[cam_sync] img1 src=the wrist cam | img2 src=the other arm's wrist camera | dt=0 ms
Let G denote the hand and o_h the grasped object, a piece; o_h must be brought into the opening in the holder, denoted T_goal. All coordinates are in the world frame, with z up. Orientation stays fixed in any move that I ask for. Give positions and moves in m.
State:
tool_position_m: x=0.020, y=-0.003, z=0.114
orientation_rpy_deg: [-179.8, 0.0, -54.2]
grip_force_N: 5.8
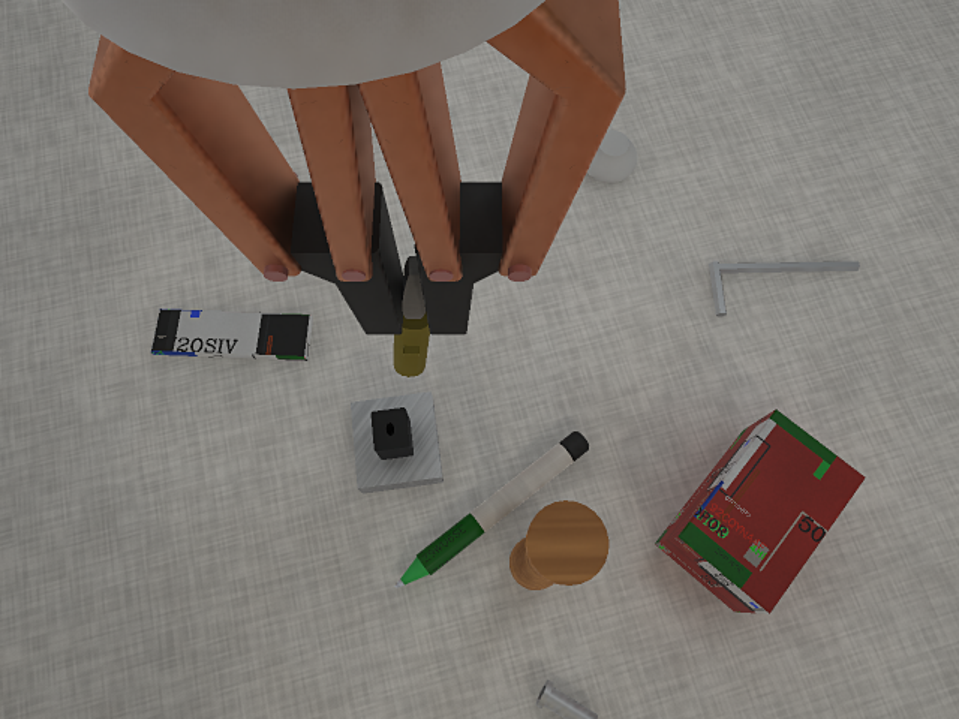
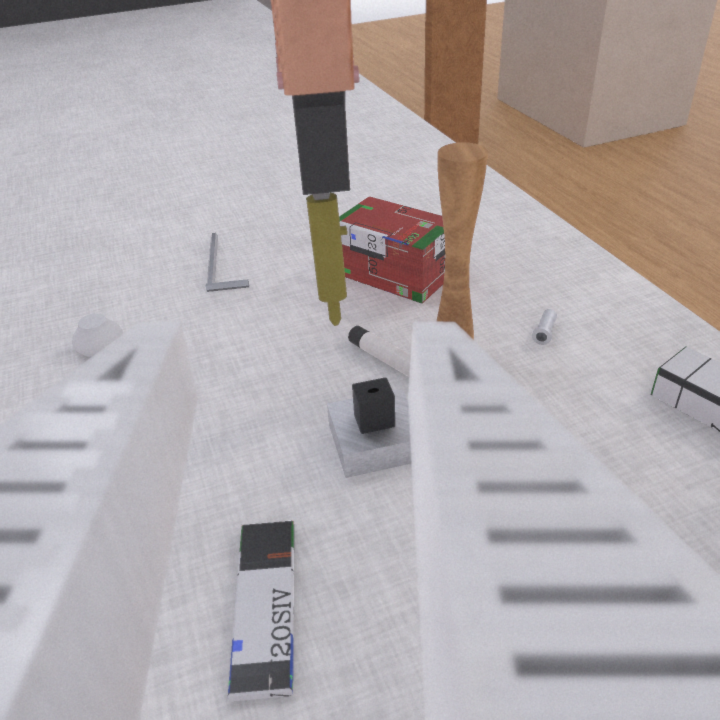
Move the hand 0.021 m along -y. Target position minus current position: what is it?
x=0.000, y=-0.021, z=0.000
